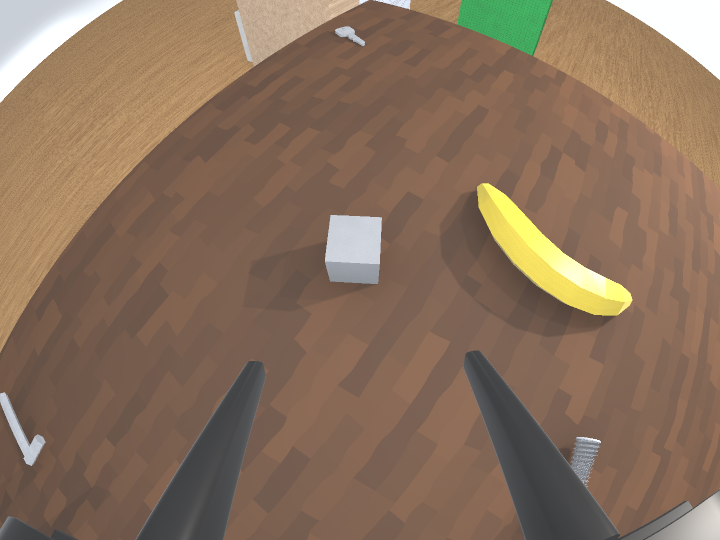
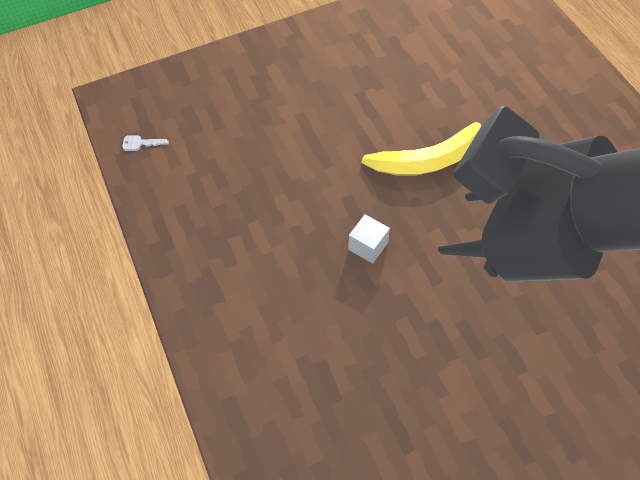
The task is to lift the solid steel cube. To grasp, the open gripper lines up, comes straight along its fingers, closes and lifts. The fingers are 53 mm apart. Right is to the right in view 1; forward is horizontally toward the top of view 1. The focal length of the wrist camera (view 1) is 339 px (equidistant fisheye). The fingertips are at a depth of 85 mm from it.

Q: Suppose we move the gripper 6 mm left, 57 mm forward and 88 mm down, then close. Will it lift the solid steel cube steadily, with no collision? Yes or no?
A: No
